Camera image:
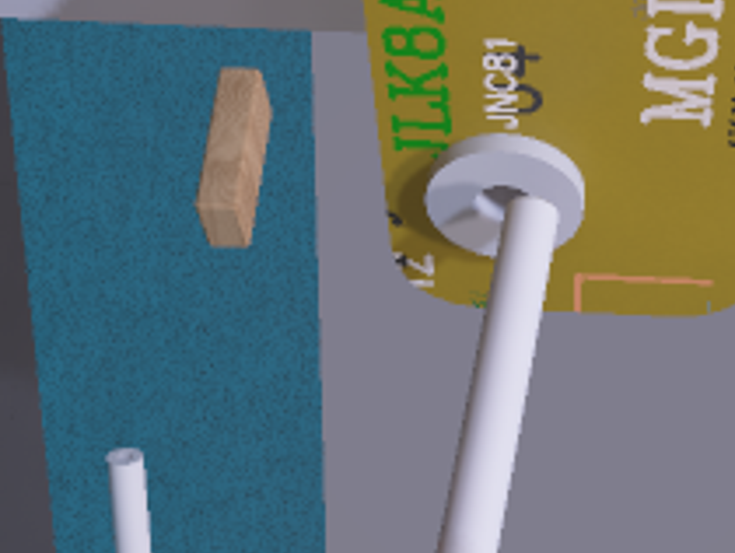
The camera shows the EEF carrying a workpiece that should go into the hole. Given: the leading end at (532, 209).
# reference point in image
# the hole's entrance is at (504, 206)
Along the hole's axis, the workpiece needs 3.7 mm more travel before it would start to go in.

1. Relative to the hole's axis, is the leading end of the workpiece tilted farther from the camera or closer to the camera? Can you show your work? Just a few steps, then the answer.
If it were straight, the workpiece would be seen about 48° from end-on
It's seen about 58° from end-on
Its tail end leans 58 - 48 = 10° farther from the camera, so its leading end points closer to the camera
Answer: closer
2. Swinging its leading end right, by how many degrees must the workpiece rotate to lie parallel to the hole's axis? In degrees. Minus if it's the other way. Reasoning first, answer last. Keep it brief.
Leading end at (532, 209)
30 mm back along its center line: (485, 454)
If it were straight, that would be at (511, 433)
The difference has a component of 23.9 px left
At about 9.94 px/mm, that's 23.9 / 9.94 = 2.4 mm
Its tail end leans asin(2.4 / 30) = 5° that way, so its leading end points right
Answer: -5
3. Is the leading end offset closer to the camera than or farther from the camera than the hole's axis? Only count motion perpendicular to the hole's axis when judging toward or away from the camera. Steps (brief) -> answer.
Leading end at (532, 209), hole at (504, 206)
Gap along the axis ≈ 3.7 mm
Pushed straight in, it lands at (535, 184)
Its miss has a component of 25.4 px closer to the camera
Scale that way ≈ 6.03 px/mm
Offset = 25.4 / 6.03 = 4.2 mm
Answer: closer
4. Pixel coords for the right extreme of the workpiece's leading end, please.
(555, 213)
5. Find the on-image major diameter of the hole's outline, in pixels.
61 px
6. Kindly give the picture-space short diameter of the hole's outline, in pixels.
41 px
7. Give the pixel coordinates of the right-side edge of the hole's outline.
(534, 209)
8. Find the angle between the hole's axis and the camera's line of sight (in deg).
48°
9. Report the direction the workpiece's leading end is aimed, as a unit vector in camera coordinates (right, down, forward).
[0.16, -0.87, 0.47]
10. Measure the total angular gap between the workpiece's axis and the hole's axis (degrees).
11°
